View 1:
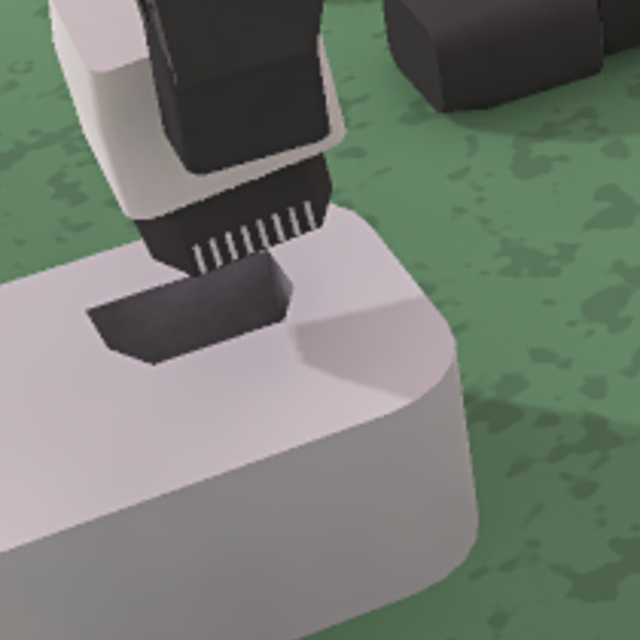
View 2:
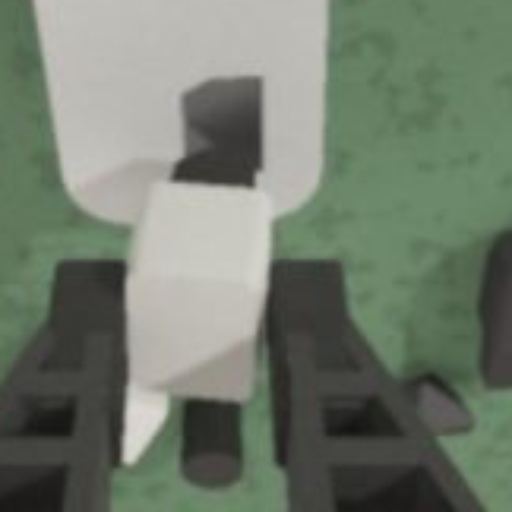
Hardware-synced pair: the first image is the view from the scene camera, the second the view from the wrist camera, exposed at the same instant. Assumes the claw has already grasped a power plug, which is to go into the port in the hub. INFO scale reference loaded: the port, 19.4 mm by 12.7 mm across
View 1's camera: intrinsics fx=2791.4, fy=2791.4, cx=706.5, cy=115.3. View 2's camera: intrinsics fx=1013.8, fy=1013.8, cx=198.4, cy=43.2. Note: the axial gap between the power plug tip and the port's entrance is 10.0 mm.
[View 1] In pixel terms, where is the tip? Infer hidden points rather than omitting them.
(240, 217)

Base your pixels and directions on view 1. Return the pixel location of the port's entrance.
(198, 310)

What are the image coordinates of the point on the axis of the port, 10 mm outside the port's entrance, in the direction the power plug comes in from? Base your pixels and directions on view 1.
(182, 227)

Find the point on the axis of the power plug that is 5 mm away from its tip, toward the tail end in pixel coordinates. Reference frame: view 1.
(228, 179)

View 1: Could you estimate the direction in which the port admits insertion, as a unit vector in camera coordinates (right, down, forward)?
[0.06, 0.85, 0.53]

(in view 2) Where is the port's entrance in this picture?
(222, 127)

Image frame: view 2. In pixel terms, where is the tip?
(215, 199)

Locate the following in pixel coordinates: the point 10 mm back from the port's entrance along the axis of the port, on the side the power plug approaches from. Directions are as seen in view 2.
(224, 171)

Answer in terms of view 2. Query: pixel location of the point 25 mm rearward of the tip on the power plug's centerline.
(194, 319)

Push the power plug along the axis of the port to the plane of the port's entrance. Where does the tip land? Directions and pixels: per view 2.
(214, 154)

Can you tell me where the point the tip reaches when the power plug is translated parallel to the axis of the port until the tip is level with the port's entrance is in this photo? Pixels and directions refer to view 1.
(255, 300)

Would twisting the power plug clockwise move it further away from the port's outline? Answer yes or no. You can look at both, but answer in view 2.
Yes

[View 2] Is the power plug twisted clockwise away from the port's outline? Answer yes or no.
Yes

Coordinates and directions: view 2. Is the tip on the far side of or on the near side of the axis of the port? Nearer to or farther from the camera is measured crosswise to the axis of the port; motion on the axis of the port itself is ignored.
Far side

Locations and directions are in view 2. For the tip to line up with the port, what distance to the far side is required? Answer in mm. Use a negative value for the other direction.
-5.5

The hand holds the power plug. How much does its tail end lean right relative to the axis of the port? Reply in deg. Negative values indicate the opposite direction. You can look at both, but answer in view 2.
-7

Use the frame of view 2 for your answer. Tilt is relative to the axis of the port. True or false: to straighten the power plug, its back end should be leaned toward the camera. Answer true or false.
false

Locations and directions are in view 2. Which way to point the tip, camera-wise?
Toward the camera.

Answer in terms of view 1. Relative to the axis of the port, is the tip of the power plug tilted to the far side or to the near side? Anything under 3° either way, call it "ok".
Far side

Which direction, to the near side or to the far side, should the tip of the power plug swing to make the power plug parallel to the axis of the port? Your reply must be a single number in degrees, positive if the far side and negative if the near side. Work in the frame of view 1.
-8
